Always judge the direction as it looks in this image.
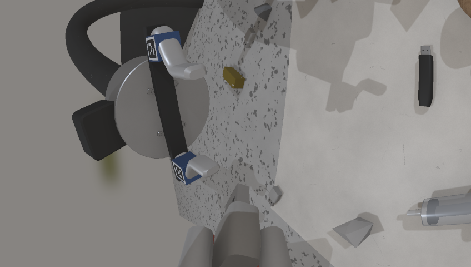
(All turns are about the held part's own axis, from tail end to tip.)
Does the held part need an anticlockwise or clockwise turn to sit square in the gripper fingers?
anticlockwise

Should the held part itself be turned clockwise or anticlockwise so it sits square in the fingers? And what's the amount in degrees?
anticlockwise, 22.1°
